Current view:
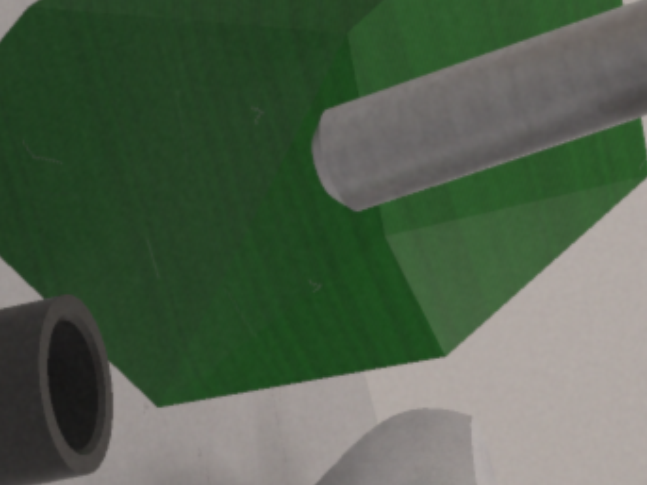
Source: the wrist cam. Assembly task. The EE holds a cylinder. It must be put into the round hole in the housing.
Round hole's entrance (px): (77, 382)
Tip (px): (328, 165)
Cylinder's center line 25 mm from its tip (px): (602, 71)
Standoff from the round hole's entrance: 16 mm
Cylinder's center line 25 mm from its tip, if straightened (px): (615, 99)
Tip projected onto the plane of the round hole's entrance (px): (146, 206)

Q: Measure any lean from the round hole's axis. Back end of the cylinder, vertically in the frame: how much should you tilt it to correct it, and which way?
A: 5°, down

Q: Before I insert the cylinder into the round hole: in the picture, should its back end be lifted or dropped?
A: Dropped

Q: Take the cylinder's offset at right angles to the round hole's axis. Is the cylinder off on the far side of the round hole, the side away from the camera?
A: Yes

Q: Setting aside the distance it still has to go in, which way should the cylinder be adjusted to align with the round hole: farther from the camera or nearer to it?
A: Nearer

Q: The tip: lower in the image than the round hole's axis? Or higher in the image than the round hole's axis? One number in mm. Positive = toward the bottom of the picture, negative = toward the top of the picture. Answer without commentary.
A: -12

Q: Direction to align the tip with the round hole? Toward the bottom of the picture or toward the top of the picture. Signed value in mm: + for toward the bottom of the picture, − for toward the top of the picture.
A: 12

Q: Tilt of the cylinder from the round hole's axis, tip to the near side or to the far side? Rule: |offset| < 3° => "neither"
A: Far side
